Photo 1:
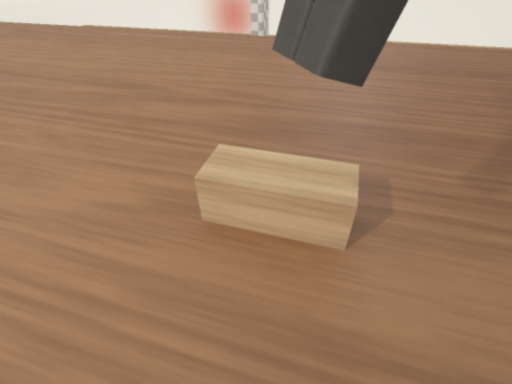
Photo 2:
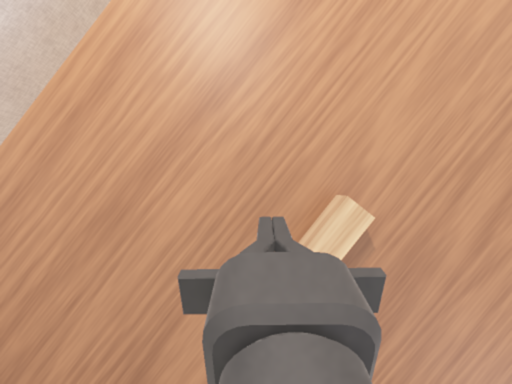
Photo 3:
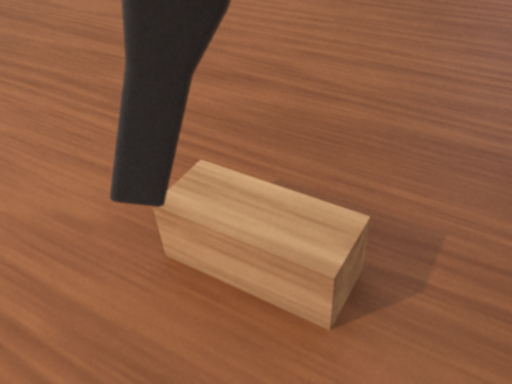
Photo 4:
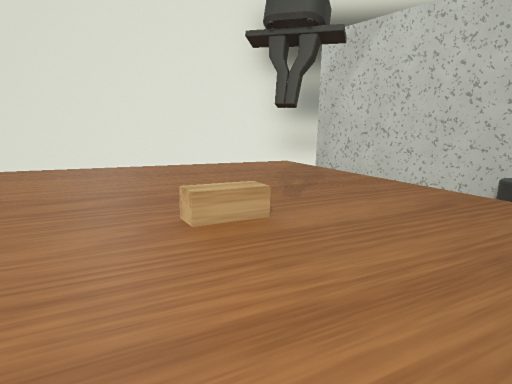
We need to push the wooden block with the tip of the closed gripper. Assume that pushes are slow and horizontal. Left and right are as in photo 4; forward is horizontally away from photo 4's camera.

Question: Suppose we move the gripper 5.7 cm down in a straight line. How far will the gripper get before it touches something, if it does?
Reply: All the way

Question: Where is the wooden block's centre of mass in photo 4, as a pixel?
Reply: (225, 201)
